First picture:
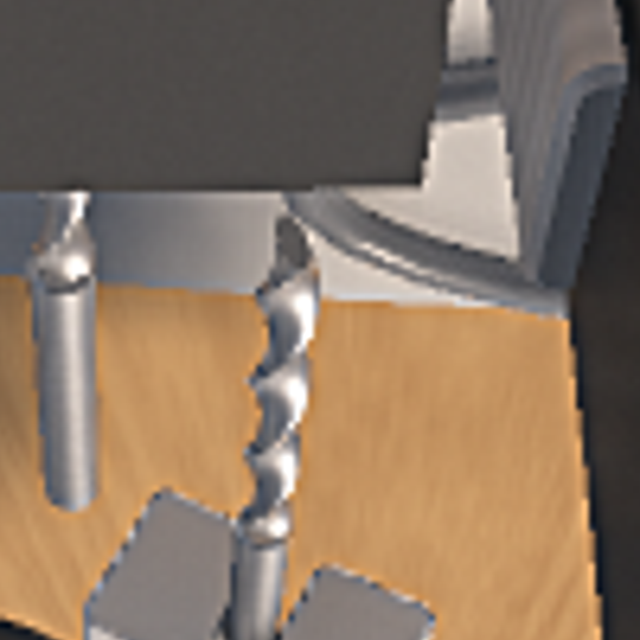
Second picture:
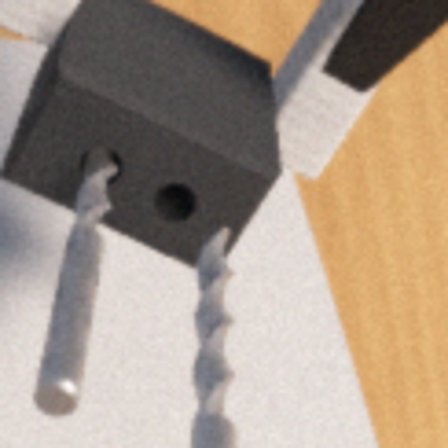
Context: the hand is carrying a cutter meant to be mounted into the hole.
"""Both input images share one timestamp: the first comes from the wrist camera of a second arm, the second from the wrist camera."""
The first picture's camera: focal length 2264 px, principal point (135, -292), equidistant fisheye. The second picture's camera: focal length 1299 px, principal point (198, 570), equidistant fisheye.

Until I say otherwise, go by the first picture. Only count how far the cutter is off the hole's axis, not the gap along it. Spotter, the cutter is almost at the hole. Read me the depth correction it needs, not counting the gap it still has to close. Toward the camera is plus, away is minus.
-3 mm
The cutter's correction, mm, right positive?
-4 mm
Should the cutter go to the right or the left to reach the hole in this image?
The left
